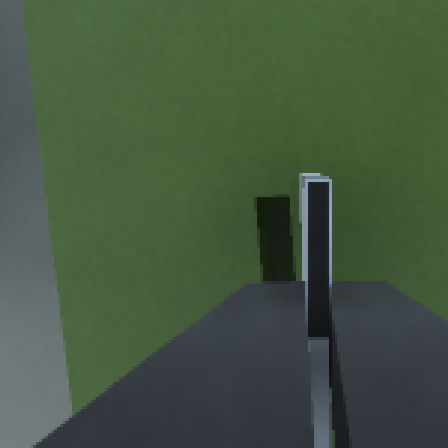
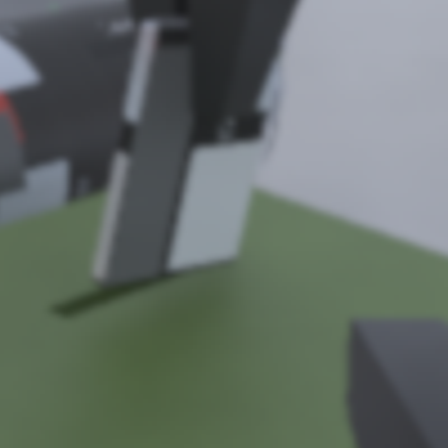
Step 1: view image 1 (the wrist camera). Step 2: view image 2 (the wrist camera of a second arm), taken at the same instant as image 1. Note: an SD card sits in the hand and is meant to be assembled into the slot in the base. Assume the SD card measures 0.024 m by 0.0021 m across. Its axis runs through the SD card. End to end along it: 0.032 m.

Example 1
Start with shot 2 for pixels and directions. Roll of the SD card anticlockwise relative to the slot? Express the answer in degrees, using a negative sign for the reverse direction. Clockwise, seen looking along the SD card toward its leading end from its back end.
-4
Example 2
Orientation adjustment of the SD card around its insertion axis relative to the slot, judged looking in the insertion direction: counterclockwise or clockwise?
counterclockwise
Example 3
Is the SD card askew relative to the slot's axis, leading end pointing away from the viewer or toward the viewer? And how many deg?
2 degrees toward
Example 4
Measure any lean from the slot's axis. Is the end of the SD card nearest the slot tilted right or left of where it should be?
left
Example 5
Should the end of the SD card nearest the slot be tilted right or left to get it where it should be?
right
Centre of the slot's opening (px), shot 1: (281, 313)
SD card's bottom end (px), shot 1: (311, 288)
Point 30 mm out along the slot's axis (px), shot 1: (260, 395)
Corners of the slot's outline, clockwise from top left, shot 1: (255, 197), (288, 195), (306, 424), (274, 426)
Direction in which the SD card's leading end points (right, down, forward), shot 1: [0.02, -0.13, 0.99]
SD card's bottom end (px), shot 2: (165, 271)
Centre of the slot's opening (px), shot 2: (125, 287)
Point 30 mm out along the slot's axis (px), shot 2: (145, 53)
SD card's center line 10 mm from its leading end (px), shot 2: (181, 195)
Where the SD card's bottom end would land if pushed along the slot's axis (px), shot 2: (163, 289)
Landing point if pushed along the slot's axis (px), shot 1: (312, 283)
